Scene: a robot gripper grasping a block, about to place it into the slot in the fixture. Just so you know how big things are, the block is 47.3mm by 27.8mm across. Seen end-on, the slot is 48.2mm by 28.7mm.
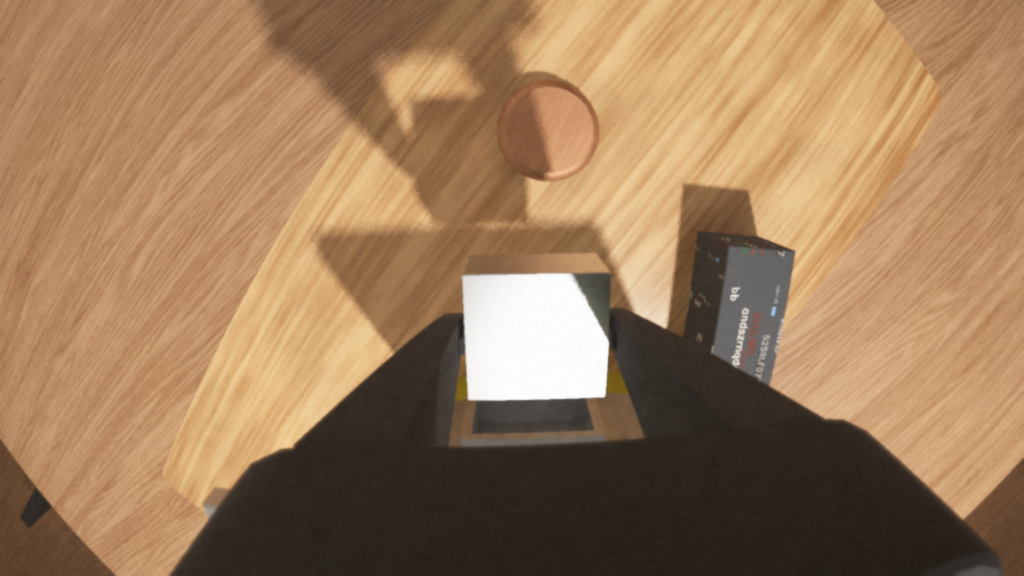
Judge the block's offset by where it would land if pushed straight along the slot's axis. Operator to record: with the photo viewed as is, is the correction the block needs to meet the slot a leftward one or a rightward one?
Leftward

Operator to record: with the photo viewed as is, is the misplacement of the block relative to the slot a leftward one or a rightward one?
Rightward

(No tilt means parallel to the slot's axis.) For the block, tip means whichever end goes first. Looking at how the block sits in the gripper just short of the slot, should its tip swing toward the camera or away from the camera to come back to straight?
Its tip should swing 2° toward the camera.

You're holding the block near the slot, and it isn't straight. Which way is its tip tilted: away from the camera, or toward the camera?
away

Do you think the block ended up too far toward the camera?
Yes
